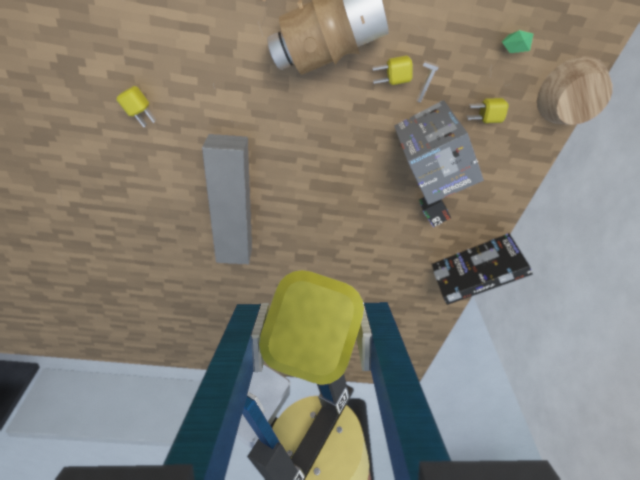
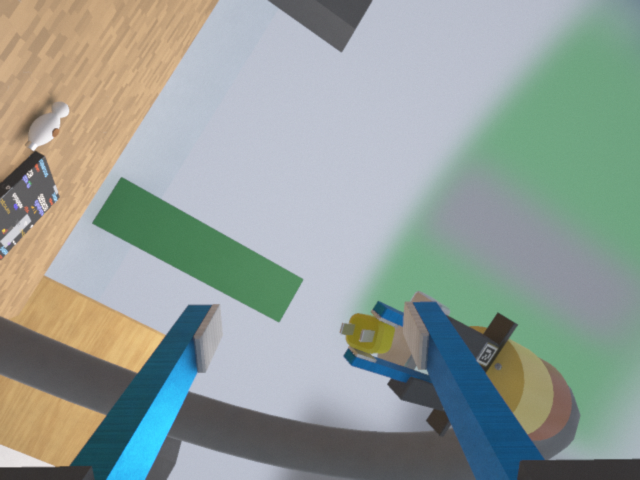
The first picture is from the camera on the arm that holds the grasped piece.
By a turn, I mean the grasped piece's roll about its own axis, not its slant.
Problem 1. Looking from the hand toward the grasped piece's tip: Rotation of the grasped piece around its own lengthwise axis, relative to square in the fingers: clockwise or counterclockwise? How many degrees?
Clockwise, 18.9 degrees
